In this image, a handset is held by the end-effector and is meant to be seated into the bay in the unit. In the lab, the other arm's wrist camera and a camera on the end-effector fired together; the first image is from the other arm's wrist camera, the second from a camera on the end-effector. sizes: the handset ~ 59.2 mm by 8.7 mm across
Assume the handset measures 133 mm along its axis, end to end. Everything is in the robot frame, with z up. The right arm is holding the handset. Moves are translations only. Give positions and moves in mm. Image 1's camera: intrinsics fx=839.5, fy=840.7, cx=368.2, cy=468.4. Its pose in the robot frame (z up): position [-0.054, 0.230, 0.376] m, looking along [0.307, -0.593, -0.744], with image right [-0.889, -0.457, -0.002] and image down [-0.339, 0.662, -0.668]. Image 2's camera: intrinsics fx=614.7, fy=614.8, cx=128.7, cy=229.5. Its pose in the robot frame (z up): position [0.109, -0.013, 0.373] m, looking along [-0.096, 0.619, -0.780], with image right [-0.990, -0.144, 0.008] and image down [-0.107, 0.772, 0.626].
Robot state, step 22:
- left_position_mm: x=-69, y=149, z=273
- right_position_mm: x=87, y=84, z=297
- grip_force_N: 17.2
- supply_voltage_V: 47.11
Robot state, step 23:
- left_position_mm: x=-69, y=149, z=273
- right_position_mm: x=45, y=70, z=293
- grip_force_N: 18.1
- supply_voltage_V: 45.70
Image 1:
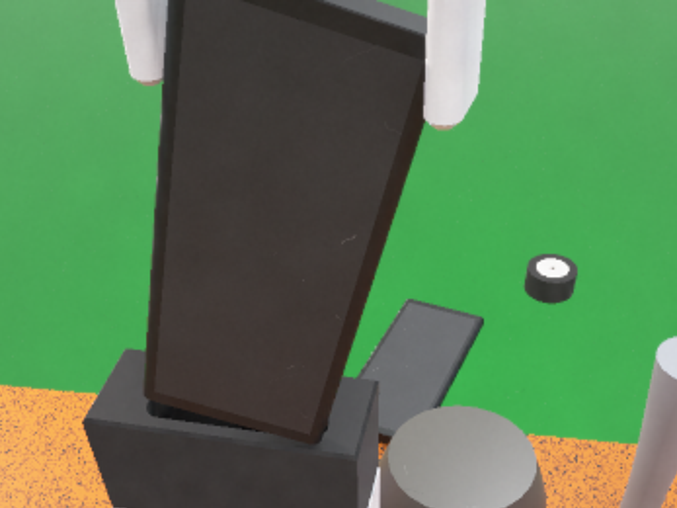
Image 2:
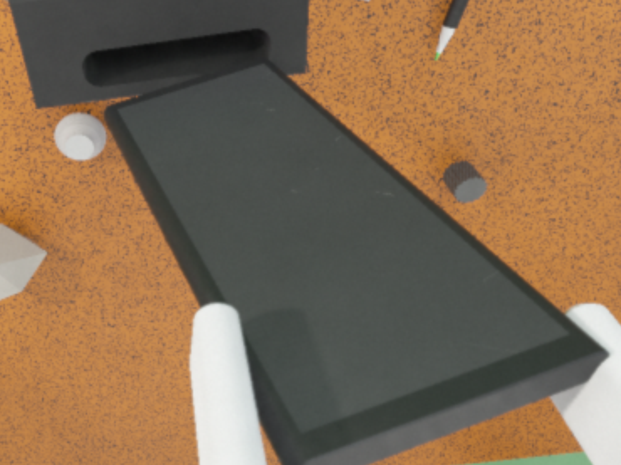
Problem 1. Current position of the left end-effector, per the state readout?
x=-69, y=149, z=273
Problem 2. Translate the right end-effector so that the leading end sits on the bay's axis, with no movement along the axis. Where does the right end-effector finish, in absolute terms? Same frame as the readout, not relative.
x=50, y=63, z=293
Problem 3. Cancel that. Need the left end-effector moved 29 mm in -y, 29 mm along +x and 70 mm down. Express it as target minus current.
x=29, y=-29, z=-70
